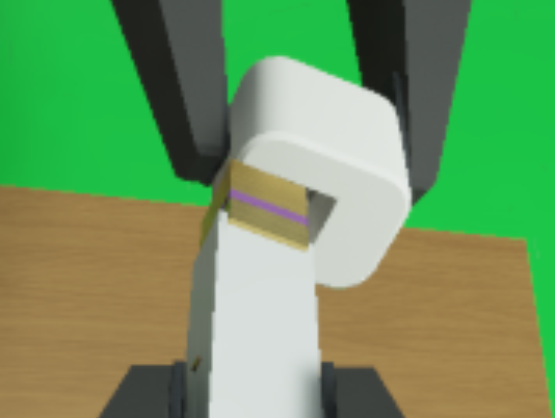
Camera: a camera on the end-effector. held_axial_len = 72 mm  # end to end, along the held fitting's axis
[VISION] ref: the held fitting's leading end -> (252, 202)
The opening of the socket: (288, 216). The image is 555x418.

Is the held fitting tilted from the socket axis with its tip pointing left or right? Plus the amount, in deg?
0 degrees

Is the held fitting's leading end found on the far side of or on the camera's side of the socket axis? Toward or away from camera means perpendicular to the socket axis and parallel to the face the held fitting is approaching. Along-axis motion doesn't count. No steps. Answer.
Camera's side

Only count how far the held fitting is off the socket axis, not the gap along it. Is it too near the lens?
Yes

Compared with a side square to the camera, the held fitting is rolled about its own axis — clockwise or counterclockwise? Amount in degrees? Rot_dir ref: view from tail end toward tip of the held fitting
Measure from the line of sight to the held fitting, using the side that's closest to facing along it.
Clockwise, 23 degrees

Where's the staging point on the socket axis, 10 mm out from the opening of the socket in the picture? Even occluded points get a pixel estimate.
(289, 247)

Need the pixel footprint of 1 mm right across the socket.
5.5

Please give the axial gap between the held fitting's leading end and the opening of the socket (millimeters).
9 mm

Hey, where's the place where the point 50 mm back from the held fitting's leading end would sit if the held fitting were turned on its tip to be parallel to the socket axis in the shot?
(249, 400)

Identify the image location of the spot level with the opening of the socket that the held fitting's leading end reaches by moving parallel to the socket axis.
(253, 174)
